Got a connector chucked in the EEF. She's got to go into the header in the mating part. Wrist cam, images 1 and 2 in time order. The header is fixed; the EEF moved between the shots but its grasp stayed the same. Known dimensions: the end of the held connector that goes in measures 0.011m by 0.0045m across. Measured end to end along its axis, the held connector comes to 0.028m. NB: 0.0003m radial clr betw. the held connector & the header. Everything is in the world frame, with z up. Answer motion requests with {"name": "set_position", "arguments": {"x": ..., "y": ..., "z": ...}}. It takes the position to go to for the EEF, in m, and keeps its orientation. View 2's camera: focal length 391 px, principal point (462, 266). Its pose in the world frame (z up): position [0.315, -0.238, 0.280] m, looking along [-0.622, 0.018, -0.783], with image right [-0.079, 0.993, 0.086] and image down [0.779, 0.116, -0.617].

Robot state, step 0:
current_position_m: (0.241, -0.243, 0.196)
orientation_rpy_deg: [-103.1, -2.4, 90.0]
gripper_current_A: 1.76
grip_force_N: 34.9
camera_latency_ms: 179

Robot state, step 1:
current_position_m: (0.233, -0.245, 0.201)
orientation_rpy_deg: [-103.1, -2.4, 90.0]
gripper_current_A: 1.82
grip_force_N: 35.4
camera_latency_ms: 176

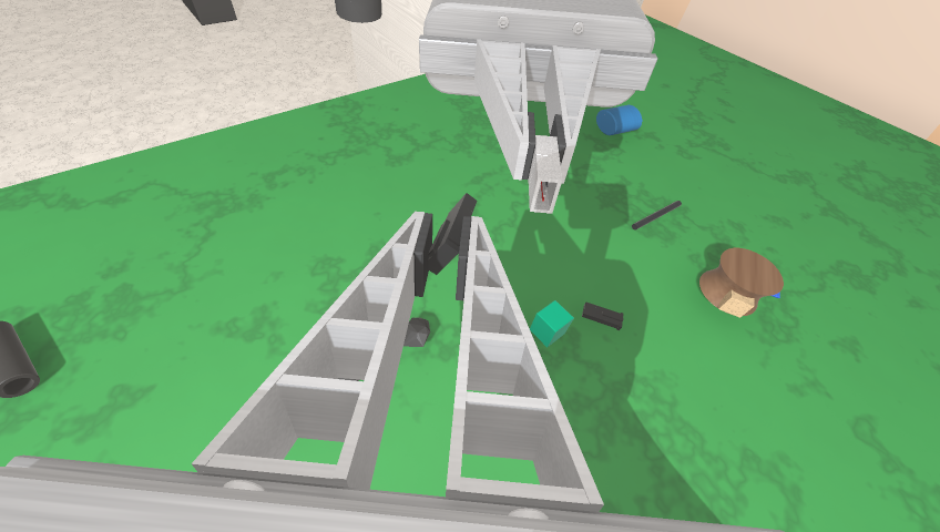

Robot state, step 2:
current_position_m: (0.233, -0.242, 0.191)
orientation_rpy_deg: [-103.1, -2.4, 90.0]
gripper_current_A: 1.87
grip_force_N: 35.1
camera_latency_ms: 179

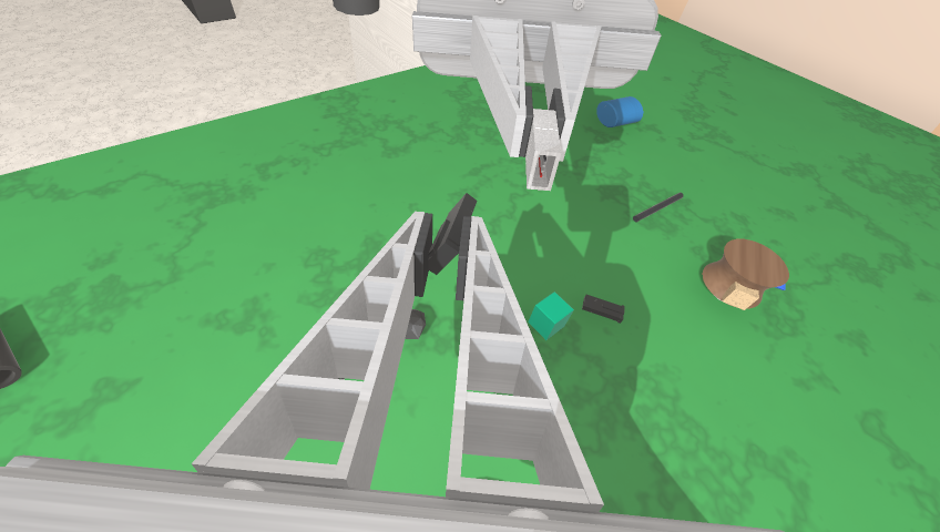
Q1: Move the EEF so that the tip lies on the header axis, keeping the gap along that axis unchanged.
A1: {"name": "set_position", "arguments": {"x": 0.233, "y": -0.219, "z": 0.208}}
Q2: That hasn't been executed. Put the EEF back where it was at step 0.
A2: {"name": "set_position", "arguments": {"x": 0.241, "y": -0.243, "z": 0.196}}
